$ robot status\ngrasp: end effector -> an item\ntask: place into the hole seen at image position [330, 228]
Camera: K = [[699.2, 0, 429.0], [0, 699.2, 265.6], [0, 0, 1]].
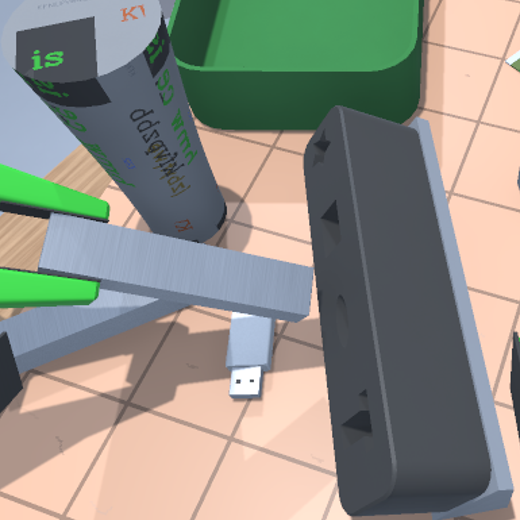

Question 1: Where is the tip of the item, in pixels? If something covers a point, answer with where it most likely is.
x=305, y=295

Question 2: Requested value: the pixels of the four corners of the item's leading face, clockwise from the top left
x=302, y=276, x=314, y=267, x=309, y=315, x=297, y=322

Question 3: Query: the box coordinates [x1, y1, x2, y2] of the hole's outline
[320, 199, 341, 258]

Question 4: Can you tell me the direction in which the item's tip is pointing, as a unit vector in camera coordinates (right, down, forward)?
[0.87, 0.20, 0.45]

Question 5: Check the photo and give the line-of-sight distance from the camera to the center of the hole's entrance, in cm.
28.3 cm

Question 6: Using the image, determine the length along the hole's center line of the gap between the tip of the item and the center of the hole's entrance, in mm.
9.0

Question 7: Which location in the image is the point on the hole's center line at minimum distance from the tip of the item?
x=310, y=224

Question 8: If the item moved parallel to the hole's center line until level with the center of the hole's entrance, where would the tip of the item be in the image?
x=327, y=298

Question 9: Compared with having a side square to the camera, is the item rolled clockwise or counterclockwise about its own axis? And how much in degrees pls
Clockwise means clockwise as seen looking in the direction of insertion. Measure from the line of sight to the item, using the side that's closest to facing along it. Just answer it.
17.3 degrees counterclockwise

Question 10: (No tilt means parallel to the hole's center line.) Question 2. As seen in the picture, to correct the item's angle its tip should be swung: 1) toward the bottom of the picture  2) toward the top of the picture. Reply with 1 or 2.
2

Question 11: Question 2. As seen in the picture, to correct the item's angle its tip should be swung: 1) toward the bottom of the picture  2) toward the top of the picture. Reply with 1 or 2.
2

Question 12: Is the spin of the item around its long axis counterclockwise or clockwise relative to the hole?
clockwise

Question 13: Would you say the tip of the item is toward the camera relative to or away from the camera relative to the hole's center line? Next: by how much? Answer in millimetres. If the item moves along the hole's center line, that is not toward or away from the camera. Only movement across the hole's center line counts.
7.7 mm toward

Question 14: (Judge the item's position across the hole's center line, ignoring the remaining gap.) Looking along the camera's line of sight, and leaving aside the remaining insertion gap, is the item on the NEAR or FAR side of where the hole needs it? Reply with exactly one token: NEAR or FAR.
NEAR

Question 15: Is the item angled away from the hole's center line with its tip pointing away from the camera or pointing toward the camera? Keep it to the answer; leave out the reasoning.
toward

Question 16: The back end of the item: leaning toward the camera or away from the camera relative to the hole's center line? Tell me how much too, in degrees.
6.1 degrees away
